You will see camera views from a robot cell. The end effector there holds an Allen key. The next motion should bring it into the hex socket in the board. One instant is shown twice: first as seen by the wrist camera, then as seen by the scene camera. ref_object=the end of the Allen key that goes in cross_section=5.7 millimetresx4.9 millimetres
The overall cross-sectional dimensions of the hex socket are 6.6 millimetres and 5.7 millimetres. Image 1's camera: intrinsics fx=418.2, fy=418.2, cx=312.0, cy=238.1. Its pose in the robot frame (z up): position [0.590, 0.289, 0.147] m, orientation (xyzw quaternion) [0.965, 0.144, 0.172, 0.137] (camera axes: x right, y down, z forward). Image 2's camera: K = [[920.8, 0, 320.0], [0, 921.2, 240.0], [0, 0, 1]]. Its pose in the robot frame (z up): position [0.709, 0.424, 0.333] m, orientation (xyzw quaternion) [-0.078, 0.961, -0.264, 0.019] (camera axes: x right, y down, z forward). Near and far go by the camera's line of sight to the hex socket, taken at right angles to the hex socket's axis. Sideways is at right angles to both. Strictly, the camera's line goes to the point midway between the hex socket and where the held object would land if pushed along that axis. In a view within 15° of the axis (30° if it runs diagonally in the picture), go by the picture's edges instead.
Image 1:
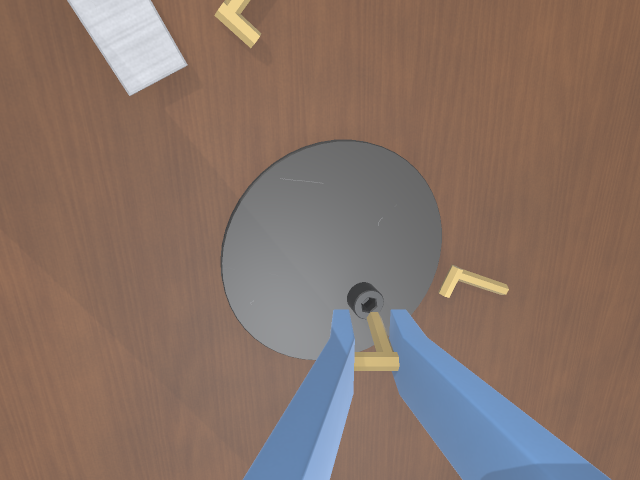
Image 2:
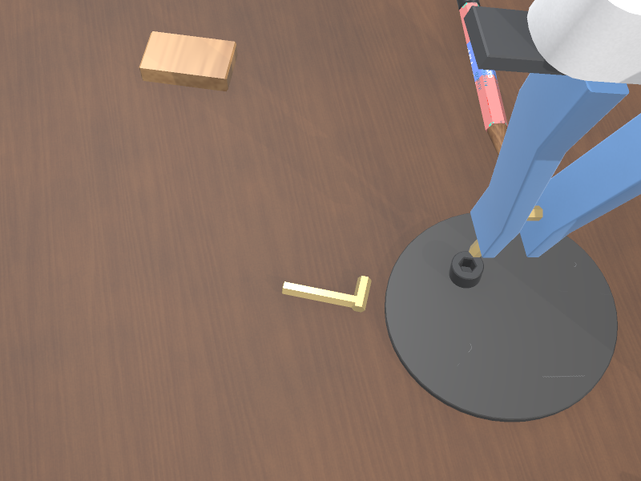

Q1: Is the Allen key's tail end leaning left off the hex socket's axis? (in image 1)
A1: yes
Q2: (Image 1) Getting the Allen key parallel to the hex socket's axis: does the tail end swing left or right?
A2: right
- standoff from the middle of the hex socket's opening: 8.3 mm
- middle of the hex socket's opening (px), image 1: (369, 305)
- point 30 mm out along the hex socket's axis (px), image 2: (479, 225)
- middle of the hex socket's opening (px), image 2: (467, 264)
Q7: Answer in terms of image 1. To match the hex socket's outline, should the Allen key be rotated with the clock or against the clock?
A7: with
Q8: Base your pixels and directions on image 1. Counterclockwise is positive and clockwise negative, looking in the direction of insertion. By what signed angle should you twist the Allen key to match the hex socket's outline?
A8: -19°
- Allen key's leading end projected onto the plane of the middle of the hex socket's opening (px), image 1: (365, 307)
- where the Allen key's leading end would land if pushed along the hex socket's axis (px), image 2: (471, 262)
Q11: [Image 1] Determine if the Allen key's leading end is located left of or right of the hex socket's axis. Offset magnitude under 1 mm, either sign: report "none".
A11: left
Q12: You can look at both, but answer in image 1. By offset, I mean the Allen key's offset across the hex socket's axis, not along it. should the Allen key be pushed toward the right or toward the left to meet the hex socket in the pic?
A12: toward the right
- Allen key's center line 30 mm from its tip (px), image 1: (387, 358)
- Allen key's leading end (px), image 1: (373, 317)
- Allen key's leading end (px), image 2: (474, 252)
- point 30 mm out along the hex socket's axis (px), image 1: (406, 346)
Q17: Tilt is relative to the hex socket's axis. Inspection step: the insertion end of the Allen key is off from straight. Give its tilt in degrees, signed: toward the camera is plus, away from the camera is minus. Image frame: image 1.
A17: -15°
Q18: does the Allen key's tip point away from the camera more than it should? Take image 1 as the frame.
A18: yes
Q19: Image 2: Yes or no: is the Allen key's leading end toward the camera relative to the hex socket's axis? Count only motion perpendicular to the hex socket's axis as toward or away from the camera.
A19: no
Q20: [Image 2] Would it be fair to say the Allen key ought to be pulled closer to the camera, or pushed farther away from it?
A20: pulled
